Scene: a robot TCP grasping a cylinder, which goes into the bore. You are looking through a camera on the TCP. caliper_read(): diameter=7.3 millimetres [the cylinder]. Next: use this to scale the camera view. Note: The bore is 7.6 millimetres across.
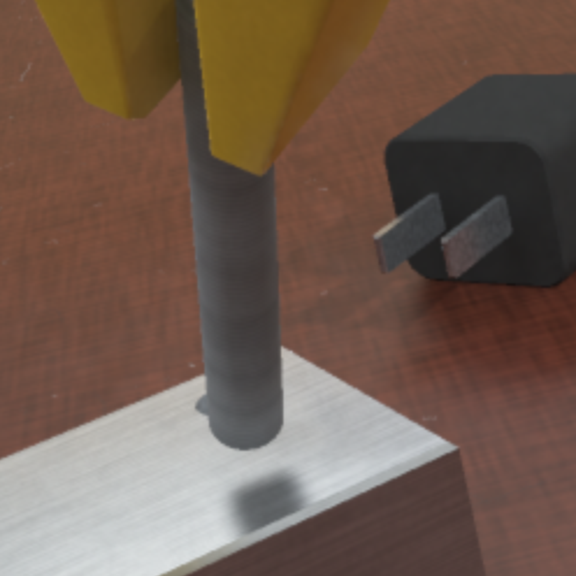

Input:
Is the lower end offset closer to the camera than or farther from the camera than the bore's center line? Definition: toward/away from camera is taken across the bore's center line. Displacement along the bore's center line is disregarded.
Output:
Closer

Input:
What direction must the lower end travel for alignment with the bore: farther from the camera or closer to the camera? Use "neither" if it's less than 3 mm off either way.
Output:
Farther

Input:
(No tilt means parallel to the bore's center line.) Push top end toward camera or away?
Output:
away

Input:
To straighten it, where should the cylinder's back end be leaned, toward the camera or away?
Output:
It should be leaned away from the camera.

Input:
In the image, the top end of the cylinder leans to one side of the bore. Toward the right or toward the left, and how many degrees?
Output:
Toward the right, 6°

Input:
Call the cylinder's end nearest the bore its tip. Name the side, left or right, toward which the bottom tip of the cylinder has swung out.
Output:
left
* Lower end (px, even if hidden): [246, 424]
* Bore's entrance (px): [231, 398]
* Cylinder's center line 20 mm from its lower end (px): [238, 293]
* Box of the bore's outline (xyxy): [195, 381, 266, 416]
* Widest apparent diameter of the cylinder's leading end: 54 px
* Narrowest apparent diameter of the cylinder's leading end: 45 px
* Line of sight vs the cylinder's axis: 36°
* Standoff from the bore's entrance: 3.1 mm
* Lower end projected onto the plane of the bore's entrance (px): [253, 453]
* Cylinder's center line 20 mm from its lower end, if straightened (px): [201, 234]
